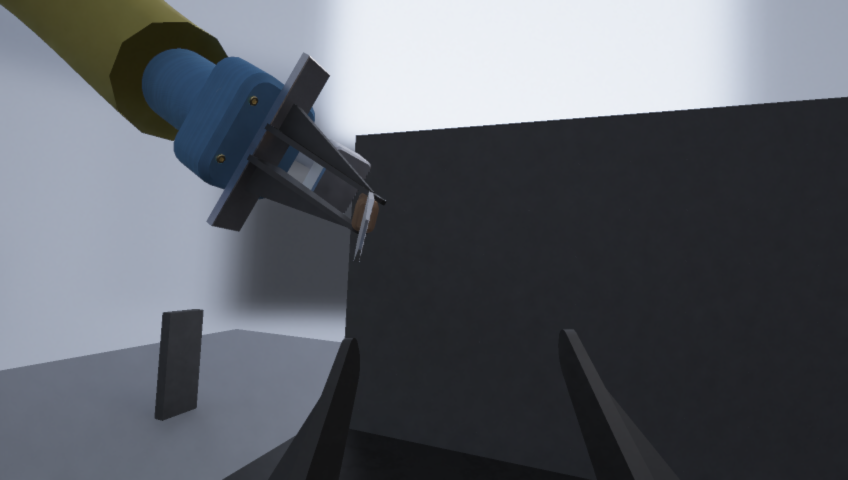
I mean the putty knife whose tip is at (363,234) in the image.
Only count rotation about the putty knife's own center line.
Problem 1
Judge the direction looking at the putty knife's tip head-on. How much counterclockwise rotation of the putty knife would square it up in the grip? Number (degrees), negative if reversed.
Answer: -17
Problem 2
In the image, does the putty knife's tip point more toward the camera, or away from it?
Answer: Toward
